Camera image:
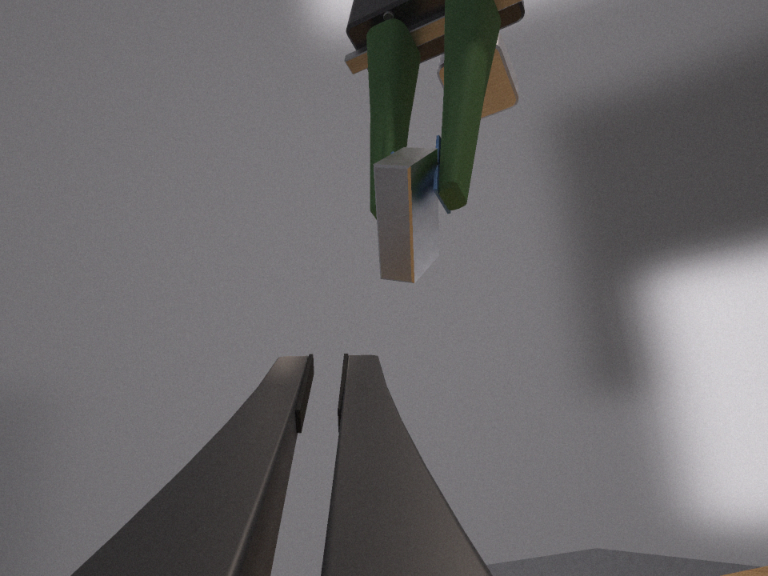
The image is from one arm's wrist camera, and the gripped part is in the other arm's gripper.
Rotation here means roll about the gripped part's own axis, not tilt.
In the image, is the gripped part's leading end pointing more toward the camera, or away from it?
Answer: Toward
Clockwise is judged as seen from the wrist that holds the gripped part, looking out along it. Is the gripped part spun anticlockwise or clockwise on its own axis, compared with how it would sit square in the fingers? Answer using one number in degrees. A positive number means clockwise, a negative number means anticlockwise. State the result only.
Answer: -19
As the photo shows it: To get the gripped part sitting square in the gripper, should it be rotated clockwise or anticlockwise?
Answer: Anticlockwise
